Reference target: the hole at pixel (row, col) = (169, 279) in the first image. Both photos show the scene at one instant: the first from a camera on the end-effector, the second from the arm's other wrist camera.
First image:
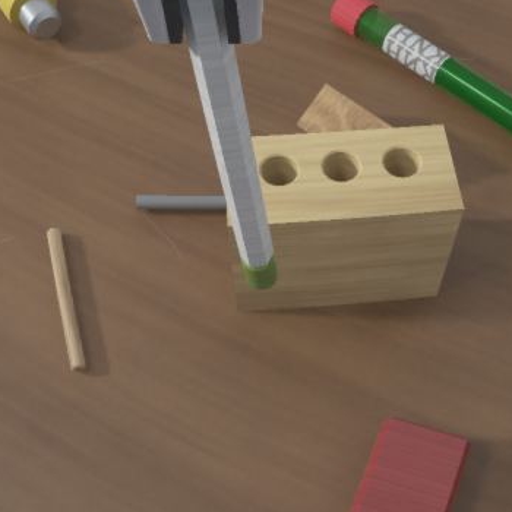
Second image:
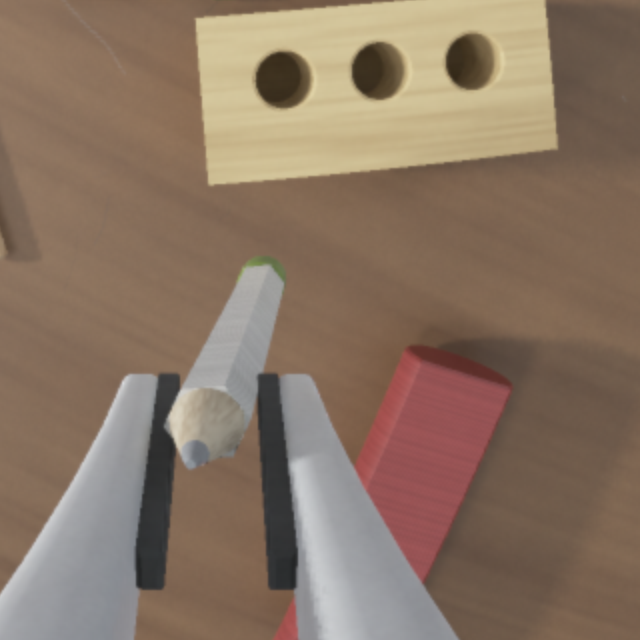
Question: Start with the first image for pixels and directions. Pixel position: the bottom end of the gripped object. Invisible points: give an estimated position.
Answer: x=262, y=278
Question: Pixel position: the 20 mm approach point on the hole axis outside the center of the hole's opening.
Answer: x=278, y=121
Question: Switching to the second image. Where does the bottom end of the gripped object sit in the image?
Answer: x=263, y=276
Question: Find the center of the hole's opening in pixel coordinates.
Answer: x=284, y=79
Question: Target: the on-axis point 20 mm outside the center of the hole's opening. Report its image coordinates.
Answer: x=292, y=82
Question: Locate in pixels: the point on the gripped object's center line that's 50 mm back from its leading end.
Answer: x=242, y=332
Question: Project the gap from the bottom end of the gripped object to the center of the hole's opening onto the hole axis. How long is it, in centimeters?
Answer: 0.15 cm
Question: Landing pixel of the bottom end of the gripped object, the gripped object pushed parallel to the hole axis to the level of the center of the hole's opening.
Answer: x=263, y=275
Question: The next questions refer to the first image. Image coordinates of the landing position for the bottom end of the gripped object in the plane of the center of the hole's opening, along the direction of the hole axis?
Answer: x=262, y=281
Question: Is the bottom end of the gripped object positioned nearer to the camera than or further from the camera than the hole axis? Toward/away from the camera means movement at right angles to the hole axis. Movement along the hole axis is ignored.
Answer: nearer
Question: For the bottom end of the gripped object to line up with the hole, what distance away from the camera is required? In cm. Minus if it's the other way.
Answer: 3.38
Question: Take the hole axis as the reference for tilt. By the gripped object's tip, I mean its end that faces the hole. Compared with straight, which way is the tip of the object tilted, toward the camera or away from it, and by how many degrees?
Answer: Toward the camera, 3°
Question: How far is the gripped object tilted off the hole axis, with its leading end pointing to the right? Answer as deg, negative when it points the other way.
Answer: 5
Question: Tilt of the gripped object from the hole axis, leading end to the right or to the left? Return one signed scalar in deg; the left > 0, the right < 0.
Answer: -5
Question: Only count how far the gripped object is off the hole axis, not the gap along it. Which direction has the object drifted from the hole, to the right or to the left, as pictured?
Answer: It has drifted to the left.
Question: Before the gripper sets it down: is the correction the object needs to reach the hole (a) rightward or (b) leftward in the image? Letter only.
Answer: a
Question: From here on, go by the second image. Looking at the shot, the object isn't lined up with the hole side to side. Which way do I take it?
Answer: Right
